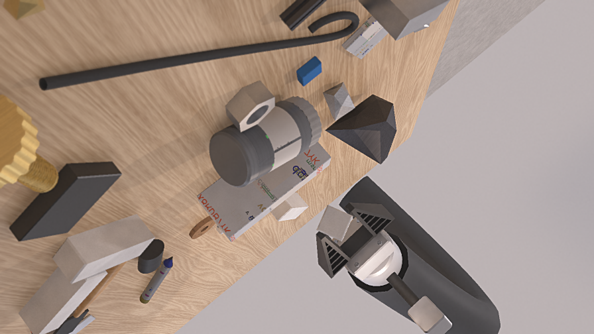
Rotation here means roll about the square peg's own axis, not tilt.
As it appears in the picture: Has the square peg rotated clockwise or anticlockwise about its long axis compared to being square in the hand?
Anticlockwise
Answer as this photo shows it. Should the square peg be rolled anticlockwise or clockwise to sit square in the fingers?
Clockwise
